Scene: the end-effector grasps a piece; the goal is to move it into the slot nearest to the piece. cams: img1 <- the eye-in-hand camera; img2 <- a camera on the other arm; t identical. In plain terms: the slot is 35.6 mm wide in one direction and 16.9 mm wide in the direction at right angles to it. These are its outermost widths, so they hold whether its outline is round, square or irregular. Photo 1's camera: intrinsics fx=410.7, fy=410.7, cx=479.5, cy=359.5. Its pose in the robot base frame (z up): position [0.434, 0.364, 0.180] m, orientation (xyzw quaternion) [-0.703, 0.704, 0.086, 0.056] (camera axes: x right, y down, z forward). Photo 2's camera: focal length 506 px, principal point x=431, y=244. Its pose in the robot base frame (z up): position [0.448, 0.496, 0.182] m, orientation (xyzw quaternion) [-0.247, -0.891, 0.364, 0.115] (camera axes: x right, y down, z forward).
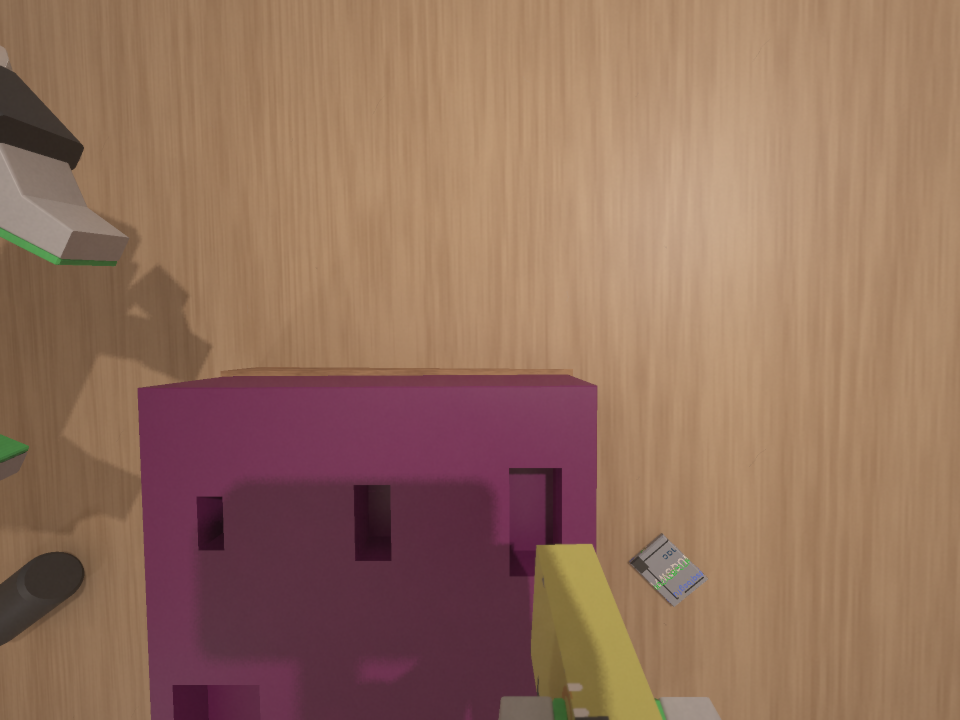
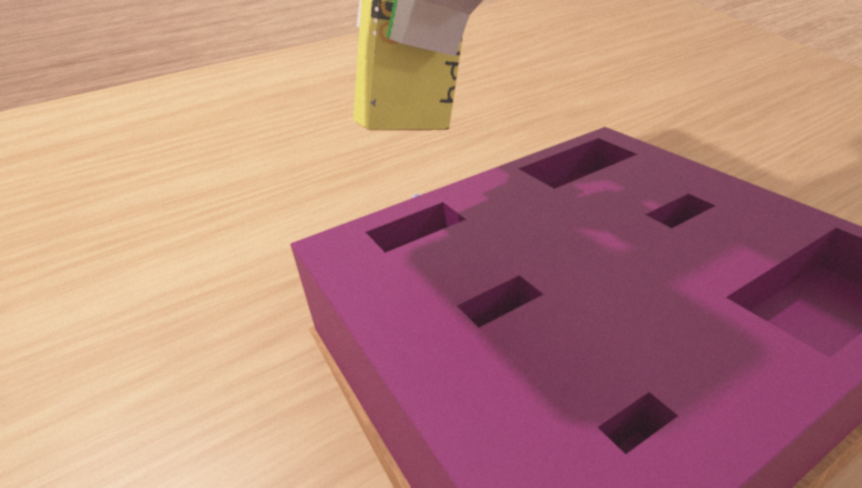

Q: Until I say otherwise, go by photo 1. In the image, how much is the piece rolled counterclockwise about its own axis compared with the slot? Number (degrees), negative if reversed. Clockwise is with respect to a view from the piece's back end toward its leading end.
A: 0
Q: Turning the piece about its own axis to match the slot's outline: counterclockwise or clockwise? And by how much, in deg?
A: 0°
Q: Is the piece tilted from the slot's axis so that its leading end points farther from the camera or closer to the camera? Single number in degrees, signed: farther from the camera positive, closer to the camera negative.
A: -15
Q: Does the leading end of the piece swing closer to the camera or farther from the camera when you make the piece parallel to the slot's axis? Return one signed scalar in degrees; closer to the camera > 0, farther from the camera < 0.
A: -15
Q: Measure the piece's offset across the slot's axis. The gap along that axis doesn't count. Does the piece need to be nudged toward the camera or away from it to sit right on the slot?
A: Away from it
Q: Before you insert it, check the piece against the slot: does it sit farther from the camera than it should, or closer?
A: Closer
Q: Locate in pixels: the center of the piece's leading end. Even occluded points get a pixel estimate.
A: x=559, y=598
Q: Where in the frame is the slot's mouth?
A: x=535, y=522
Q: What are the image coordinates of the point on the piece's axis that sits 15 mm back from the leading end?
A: x=576, y=666
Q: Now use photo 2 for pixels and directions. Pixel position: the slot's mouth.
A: x=416, y=225
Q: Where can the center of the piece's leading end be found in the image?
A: x=402, y=126
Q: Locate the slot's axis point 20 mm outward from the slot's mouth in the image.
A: x=410, y=179
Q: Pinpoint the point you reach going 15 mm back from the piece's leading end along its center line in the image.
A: x=407, y=80
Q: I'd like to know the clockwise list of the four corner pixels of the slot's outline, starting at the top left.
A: x=365, y=231, x=443, y=201, x=466, y=219, x=384, y=252
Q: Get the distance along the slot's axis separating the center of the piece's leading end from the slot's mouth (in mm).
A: 41
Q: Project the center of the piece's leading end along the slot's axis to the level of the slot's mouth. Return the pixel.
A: x=413, y=226
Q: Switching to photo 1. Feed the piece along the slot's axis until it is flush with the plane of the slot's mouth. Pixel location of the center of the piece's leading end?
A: x=535, y=519
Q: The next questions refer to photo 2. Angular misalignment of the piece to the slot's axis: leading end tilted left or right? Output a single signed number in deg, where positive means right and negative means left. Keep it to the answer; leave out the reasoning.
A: -13
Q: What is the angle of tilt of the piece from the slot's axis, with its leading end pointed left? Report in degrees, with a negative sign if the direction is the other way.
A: +13
